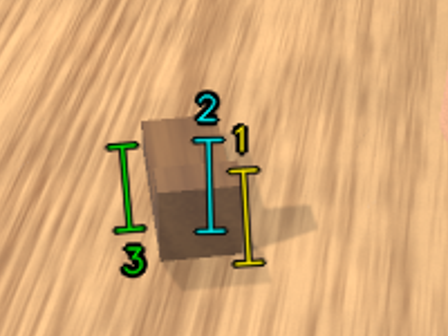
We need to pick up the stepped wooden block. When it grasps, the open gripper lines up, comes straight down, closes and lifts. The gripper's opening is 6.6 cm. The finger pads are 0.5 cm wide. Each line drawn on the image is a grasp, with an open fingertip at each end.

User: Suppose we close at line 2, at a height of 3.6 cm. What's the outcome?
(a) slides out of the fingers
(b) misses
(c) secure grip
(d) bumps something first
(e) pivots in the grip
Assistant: c
